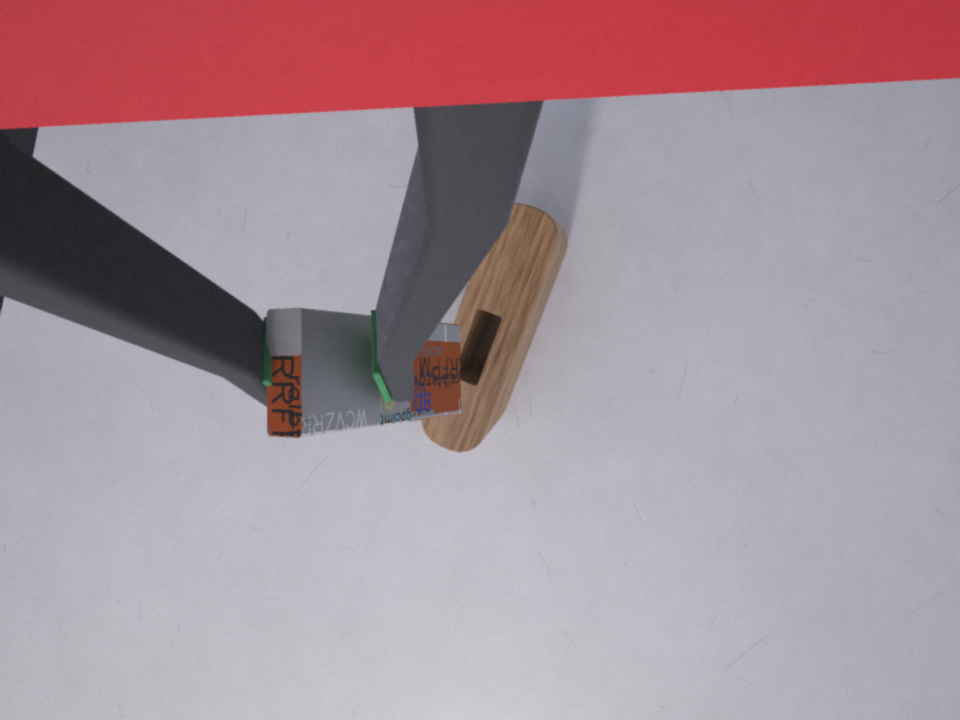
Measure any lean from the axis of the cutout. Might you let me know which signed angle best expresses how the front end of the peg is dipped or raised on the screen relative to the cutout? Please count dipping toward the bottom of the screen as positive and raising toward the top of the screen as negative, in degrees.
+7°
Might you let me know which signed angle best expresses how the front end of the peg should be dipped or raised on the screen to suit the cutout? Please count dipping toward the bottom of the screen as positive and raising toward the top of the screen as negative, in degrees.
-7°
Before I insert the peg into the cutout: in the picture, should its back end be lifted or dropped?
Dropped
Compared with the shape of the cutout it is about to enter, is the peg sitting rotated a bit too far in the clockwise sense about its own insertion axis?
No
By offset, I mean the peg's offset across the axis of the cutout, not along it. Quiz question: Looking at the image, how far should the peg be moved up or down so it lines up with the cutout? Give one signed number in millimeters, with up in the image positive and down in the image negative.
+2.1 mm
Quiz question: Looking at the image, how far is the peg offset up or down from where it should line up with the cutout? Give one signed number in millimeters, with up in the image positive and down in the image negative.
-2.1 mm
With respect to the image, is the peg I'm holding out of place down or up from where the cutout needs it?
down
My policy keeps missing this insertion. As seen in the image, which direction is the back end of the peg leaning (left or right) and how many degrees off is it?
Left, 15 degrees
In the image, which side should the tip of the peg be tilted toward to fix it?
Left
